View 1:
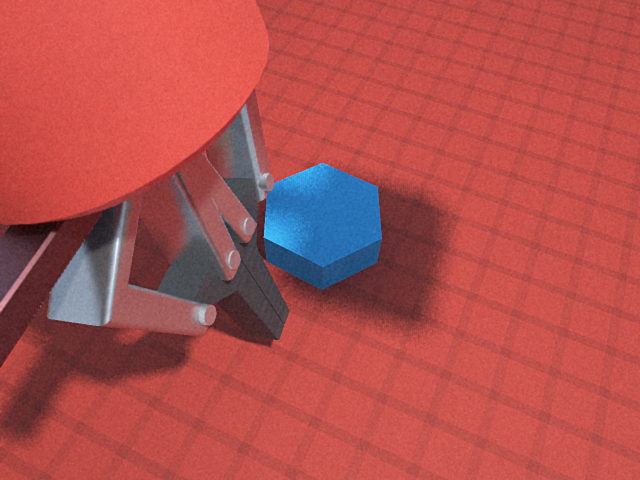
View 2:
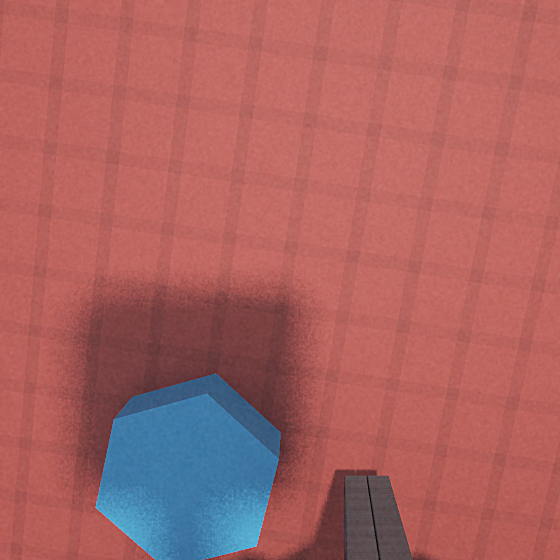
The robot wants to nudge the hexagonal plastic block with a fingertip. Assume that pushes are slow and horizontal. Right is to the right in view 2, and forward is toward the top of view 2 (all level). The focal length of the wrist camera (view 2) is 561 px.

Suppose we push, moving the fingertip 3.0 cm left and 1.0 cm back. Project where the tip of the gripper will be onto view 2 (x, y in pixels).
[239, 528]

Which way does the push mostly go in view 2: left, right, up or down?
left

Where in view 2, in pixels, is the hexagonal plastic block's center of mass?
[191, 468]

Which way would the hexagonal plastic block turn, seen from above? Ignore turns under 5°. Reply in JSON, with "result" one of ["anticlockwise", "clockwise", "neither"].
{"result": "clockwise"}
